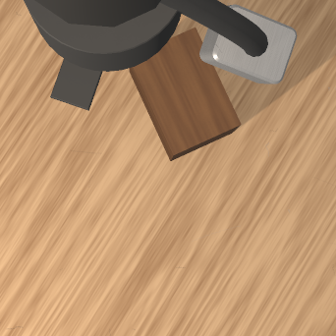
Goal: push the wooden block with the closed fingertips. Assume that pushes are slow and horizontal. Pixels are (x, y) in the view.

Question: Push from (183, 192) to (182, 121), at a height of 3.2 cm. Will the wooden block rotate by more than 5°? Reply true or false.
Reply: false
